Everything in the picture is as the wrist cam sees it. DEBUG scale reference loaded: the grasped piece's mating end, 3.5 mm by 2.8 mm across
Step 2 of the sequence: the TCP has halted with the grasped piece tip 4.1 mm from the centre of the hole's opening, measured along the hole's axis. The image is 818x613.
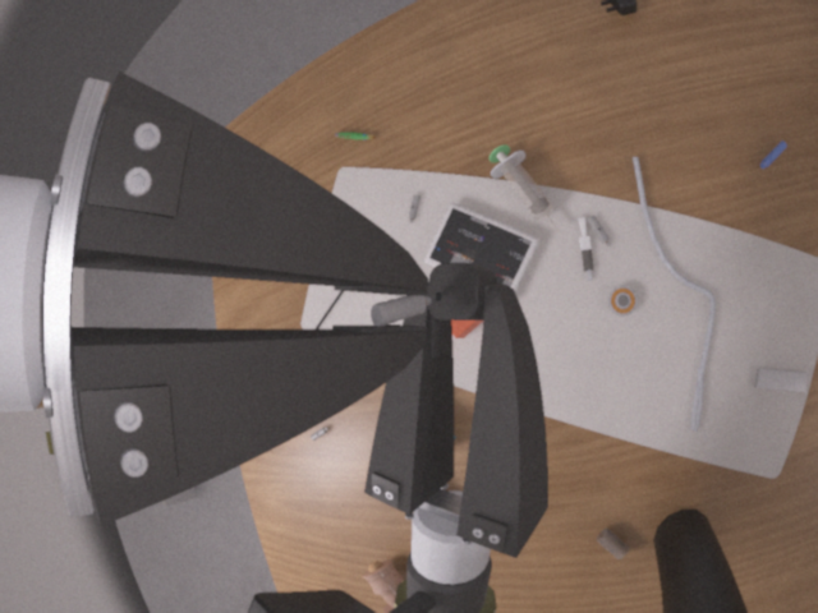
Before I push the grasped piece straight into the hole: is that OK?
Not yet. Swing the grasped piece's back end 12° up in the image, pivoting on its tip. Twist it 3° counterclockwise, as seen from its back end. Shift the grasped piece 2.0 mm up in the image and 1.8 mm toward the camera. Then push it straight in.
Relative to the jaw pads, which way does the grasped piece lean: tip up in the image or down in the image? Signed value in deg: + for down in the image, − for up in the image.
-12
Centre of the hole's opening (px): (437, 296)
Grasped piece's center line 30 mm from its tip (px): (378, 315)
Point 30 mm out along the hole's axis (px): (391, 292)
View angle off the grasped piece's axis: 36°
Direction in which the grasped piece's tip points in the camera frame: [0.61, -0.18, 0.77]
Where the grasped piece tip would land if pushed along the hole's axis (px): (433, 301)
